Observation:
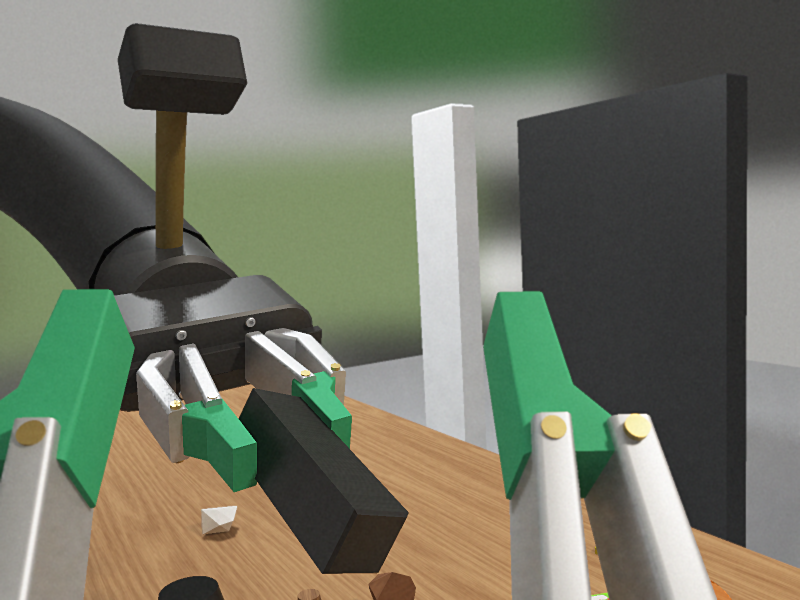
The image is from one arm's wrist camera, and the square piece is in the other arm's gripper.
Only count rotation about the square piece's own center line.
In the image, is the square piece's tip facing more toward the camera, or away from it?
Toward

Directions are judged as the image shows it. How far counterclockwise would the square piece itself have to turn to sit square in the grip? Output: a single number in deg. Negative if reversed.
25
